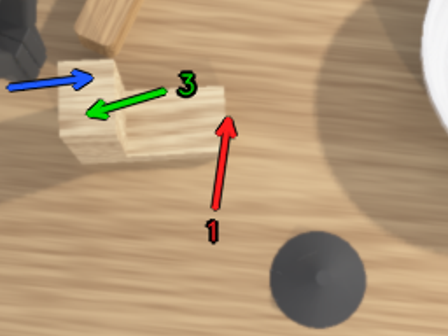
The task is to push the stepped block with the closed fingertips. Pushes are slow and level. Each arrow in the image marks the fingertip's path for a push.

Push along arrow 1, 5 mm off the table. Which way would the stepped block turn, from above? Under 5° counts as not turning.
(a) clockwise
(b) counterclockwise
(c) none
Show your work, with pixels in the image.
The push goes from (215, 207) to (228, 120).
In the image, it goes mostly up.
The center of mass is at (122, 118). Projected to the push's height, it's at (126, 128).
The push's line passes right of the center of mass.
Pushing up, right of the center of mass, turns it counterclockwise.
Answer: b
